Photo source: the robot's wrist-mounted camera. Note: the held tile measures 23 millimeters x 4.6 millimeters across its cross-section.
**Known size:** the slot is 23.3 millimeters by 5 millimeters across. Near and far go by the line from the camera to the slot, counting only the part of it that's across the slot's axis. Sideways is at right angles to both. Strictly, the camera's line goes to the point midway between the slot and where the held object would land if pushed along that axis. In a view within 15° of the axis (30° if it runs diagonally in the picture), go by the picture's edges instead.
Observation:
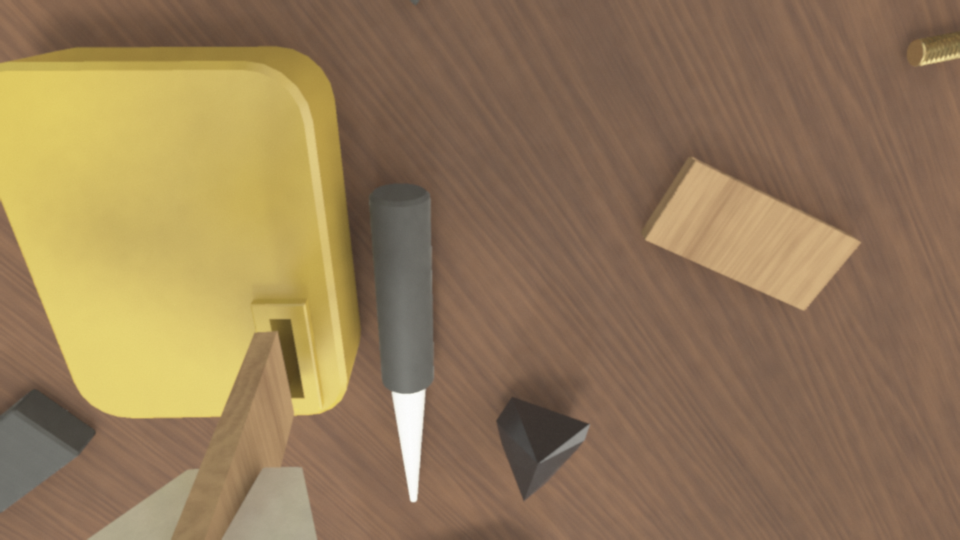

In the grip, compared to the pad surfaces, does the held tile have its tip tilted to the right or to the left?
left
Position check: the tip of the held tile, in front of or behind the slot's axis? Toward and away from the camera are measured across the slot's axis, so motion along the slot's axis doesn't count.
in front
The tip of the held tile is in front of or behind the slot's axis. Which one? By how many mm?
in front, 4.2 mm
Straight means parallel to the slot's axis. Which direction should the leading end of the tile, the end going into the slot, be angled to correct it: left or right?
right
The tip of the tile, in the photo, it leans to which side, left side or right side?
left
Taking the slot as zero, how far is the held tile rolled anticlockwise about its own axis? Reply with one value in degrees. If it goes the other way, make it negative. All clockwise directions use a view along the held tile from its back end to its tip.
0
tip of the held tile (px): (275,373)
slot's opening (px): (287,360)
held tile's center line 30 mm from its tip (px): (240,484)
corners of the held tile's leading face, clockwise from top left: (254,331), (277,330), (294,412), (273,413)
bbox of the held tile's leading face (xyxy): [254, 330, 294, 413]
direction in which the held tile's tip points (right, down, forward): [-0.10, -0.49, 0.86]
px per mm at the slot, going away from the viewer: 3.4
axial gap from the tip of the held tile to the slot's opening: 10.8 mm
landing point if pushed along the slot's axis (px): (288,345)
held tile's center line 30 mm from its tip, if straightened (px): (226,480)
